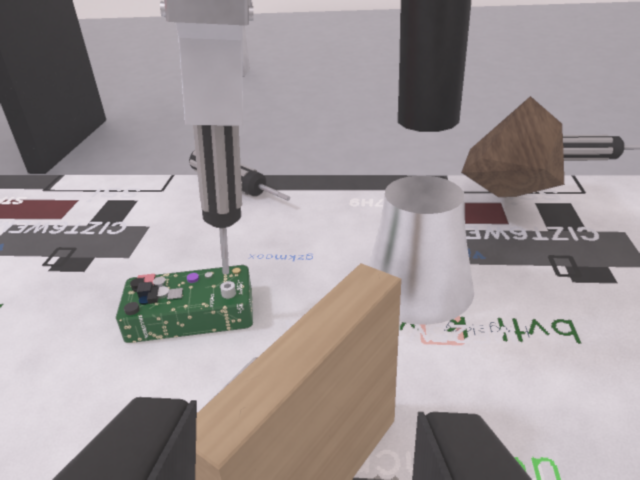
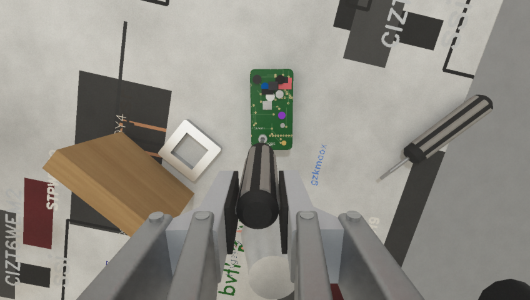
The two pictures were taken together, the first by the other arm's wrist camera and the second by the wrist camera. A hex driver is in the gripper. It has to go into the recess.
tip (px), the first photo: (226, 272)
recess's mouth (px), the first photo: (227, 285)
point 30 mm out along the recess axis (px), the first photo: (218, 237)
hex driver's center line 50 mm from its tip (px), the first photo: (219, 183)
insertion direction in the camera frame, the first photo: [0.05, 0.83, 0.56]
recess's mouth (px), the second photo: (262, 139)
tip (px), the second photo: (261, 141)
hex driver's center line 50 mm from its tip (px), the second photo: (260, 164)
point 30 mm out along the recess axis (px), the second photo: (262, 146)
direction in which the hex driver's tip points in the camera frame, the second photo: [0.01, -0.31, 0.95]
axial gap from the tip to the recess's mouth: 8.8 mm
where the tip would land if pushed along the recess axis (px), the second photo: (262, 139)
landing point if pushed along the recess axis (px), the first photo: (228, 286)
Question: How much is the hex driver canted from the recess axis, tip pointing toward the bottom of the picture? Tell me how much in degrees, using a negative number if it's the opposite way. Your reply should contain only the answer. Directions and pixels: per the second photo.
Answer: -5
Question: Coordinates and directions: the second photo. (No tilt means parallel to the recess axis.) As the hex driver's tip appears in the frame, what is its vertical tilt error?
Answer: Tip tilted up
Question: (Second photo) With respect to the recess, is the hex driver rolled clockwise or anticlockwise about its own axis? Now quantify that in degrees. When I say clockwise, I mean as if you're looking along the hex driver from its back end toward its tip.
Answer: Unclear from this view: somewhere between 46° clockwise and 8° anticlockwise. A closer look or another angle would help.
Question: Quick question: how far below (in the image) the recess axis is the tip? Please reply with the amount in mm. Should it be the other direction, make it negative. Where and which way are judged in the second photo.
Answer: +0.6
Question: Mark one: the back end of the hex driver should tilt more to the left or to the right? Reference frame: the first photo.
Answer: left
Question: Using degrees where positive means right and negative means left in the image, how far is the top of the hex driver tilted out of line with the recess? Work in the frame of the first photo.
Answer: 5°
